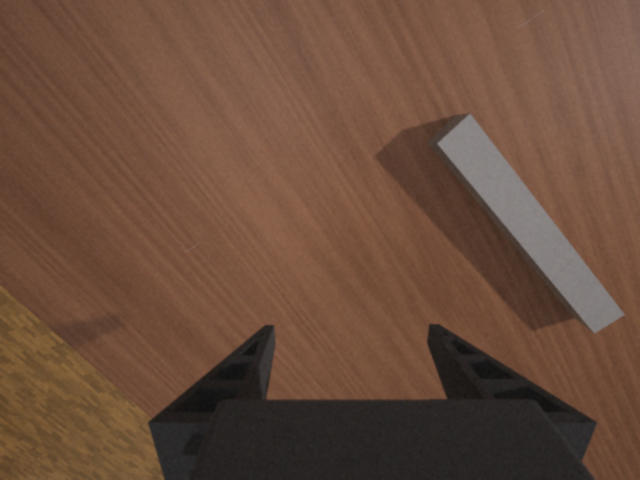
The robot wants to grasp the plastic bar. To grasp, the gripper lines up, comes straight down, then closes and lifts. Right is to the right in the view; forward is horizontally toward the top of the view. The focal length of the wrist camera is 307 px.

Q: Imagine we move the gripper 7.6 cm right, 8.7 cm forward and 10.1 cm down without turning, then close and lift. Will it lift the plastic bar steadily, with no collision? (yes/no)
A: no
